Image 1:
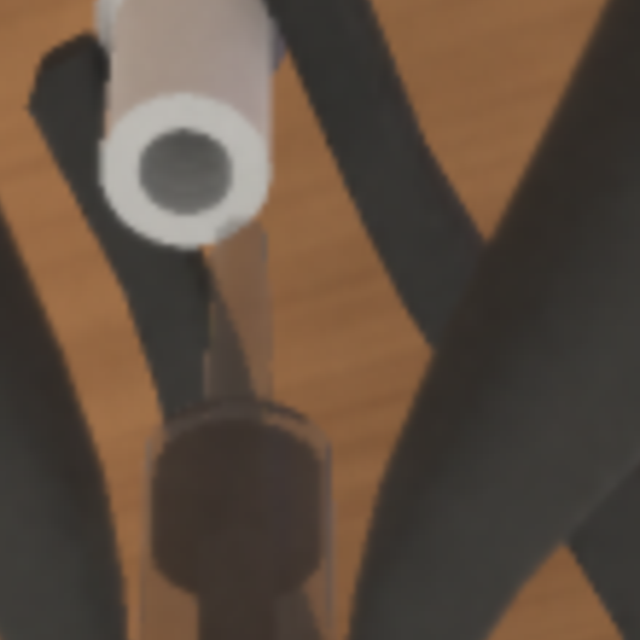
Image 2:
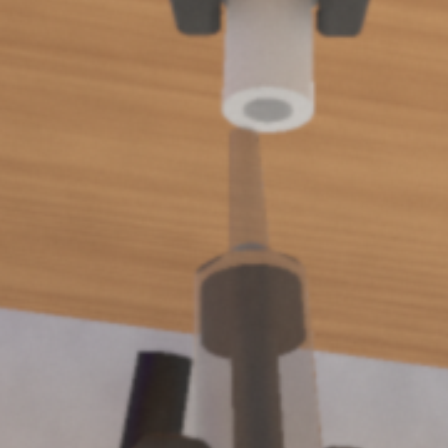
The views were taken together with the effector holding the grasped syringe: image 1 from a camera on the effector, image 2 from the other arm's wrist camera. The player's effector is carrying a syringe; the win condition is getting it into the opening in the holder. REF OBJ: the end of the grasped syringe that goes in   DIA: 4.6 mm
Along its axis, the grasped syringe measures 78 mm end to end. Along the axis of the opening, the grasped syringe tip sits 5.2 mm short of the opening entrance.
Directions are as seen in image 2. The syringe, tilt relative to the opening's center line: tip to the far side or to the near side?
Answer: far side

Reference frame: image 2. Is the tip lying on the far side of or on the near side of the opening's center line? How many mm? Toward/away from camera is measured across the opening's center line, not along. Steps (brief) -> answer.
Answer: Image 2: tip at (243, 134), opening at (267, 110)
Image 1: tip at (241, 237), opening at (185, 173)
Let g be the gap along the axis, d the offset away from image 2's camera, and s the offset to the right in image 2
s ≈ -3.0 mm
In image 2 it looks 3.1 mm out along the axis: 0.87 g + 0.48 d + 0.01 s = 3.1
In image 1 it looks 3.9 mm out along the axis: 0.55 g - 0.73 d + 0.4 s = 3.9
Solving: g = 5.3 mm, d = -3.0 mm
Answer: near side, 3.0 mm

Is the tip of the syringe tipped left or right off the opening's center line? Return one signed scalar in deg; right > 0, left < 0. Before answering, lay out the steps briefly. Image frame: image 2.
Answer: Tip at (243, 134)
30 mm back along its center line: (255, 371)
If it were straight, that would be at (236, 384)
The difference has a component of 18.5 px right
At about 9.56 px/mm, that's 18.5 / 9.56 = 1.9 mm
Its rear end leans asin(1.9 / 30) = 4° that way, so its tip points left
Answer: -4
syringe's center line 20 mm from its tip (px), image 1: (238, 467)
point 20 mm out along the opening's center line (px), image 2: (265, 256)
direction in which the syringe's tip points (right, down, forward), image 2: [-0.06, -0.78, 0.62]
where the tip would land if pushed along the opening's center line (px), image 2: (245, 98)
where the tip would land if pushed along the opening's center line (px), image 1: (242, 192)

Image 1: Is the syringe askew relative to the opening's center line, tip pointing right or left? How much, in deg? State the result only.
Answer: left, 1°

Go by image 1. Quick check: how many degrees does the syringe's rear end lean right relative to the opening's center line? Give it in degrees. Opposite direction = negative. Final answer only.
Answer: +1
